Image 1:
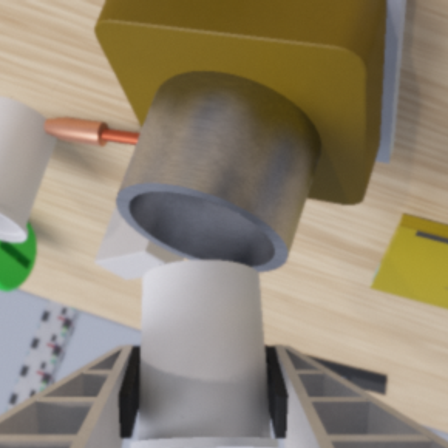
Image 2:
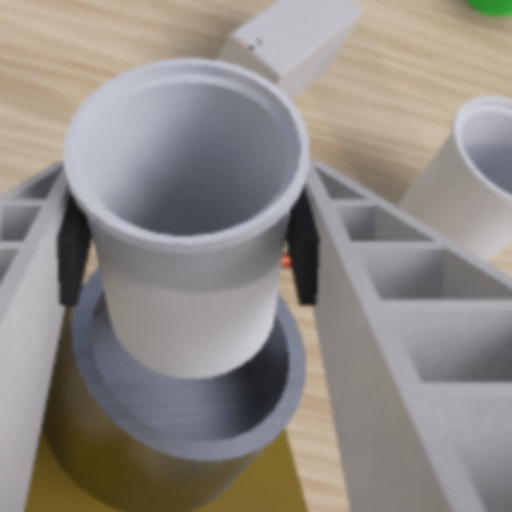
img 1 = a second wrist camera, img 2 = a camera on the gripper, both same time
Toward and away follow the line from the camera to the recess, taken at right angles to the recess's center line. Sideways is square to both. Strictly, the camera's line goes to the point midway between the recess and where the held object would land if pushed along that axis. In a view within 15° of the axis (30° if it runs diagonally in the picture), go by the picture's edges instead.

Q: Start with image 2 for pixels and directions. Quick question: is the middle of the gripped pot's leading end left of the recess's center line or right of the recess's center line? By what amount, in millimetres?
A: Left, 3 mm
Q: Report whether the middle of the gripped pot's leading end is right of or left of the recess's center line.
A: Left
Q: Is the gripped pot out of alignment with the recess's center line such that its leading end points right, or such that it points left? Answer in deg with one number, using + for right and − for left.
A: 18
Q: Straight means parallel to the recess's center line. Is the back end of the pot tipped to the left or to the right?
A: left
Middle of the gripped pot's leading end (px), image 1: (201, 278)
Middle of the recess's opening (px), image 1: (201, 232)
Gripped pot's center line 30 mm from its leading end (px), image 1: (204, 412)
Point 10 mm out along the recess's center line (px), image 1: (187, 272)
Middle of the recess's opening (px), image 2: (192, 342)
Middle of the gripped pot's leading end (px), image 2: (192, 305)
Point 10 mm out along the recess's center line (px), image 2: (212, 313)
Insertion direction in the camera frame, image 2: [-0.31, 0.57, 0.76]
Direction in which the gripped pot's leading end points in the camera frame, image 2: [0.02, 0.63, 0.78]
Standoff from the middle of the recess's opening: 10 mm
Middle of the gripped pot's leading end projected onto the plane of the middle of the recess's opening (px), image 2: (173, 334)
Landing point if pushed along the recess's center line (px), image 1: (215, 238)
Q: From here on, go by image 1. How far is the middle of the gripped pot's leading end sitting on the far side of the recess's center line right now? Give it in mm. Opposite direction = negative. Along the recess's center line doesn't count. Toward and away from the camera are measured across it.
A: 0
